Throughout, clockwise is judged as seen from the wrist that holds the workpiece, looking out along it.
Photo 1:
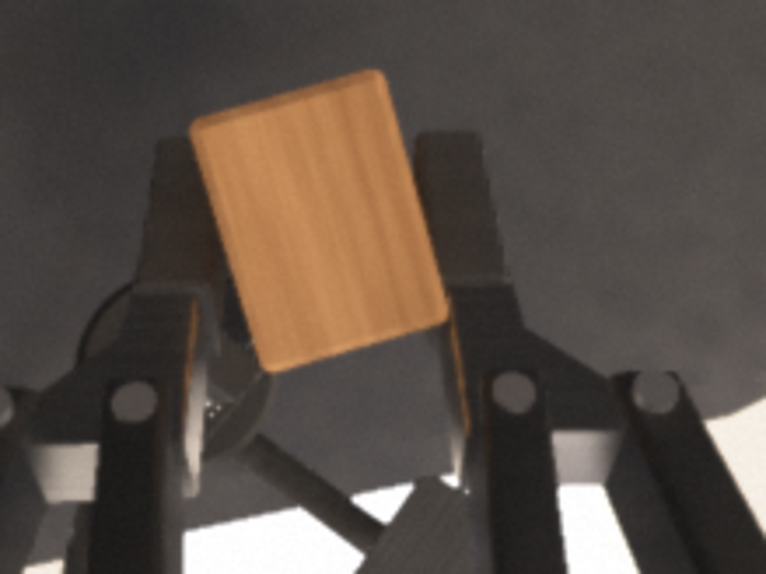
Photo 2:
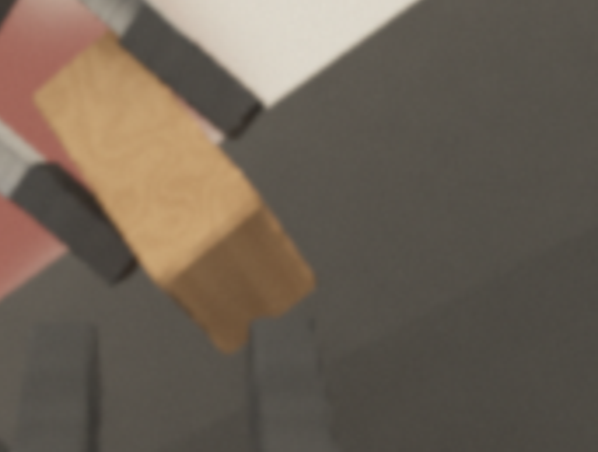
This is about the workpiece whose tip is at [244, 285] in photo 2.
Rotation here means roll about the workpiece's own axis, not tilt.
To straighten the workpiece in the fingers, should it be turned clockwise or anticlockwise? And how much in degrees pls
15° clockwise
